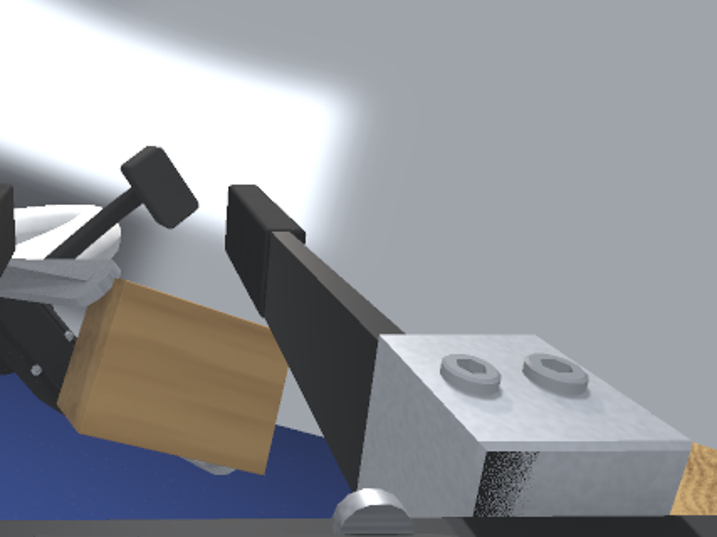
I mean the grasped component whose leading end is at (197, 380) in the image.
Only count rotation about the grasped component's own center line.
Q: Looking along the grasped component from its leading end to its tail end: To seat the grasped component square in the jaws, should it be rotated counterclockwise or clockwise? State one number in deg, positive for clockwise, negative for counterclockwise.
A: +31

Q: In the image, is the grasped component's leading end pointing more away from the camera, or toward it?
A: toward
